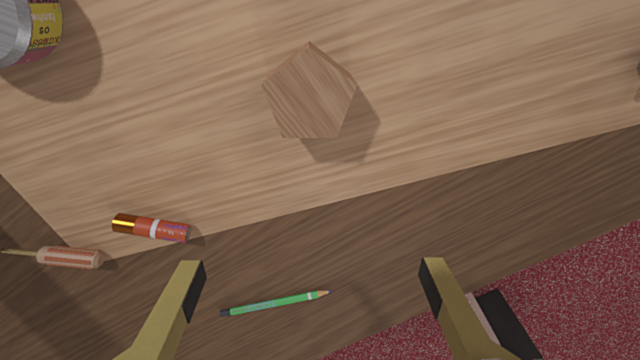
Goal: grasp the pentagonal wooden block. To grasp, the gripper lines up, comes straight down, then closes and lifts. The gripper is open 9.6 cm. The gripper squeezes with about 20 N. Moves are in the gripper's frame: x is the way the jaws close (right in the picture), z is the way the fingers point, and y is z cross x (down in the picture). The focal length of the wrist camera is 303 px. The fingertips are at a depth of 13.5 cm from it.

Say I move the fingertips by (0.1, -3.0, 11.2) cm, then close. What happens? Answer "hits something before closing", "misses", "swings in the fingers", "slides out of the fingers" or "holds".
holds

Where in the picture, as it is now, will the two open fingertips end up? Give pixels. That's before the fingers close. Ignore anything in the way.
(246, 120) and (380, 120)

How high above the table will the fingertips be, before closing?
3.0 cm

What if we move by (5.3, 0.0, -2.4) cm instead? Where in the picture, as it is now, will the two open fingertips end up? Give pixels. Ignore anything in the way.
(326, 315) and (575, 311)

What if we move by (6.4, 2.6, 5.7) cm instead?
(337, 230) and (483, 229)

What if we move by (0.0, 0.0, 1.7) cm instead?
(215, 242) and (408, 240)

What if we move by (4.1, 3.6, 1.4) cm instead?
(300, 296) and (474, 293)

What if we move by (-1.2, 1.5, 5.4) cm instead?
(216, 221) and (370, 219)

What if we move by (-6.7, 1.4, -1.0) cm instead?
(47, 311) and (270, 307)

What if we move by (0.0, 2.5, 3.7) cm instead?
(231, 251) and (393, 249)

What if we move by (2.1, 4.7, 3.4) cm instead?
(268, 281) and (422, 279)
